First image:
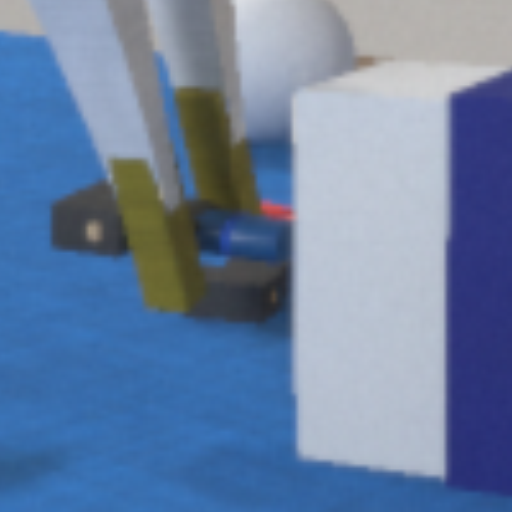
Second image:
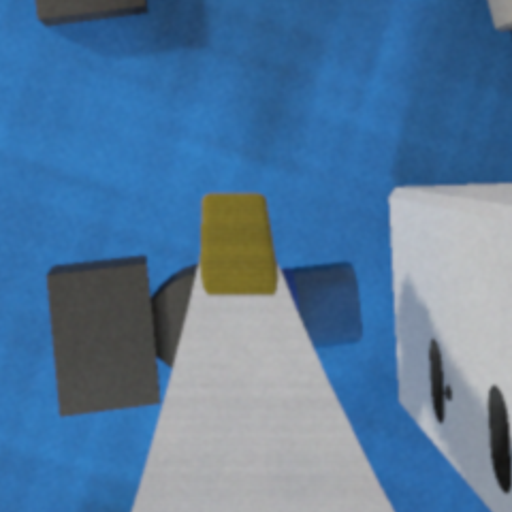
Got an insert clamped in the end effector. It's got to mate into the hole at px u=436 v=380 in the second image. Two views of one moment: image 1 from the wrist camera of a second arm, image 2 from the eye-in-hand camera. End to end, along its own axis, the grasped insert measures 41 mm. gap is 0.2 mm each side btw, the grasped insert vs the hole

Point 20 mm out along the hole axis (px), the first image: [213, 276]
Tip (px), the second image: [354, 301]
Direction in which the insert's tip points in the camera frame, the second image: [0.99, -0.10, 0.09]
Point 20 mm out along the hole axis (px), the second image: [296, 386]
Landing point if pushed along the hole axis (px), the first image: [349, 247]
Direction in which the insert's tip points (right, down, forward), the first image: [0.96, 0.11, -0.25]
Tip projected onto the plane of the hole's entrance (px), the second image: [440, 298]
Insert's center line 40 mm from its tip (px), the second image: [63, 337]
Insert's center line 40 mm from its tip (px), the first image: [82, 213]
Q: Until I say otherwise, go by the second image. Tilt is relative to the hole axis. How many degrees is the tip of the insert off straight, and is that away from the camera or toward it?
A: 2°, away from the camera
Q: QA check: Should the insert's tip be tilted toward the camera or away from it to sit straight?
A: The tip should be tilted 2° toward the camera.
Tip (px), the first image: [287, 241]
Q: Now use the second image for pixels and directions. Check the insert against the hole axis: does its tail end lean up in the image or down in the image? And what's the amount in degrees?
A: Down, 5 degrees
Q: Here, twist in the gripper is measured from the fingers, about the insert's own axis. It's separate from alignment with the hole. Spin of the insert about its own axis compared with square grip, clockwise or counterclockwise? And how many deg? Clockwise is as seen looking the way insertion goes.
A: Counterclockwise, 17 degrees
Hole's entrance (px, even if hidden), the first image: [319, 287]
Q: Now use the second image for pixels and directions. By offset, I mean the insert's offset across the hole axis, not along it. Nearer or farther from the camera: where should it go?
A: farther
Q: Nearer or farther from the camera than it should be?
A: nearer
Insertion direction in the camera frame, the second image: [1.00, -0.03, 0.03]
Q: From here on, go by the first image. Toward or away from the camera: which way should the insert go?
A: Toward the camera
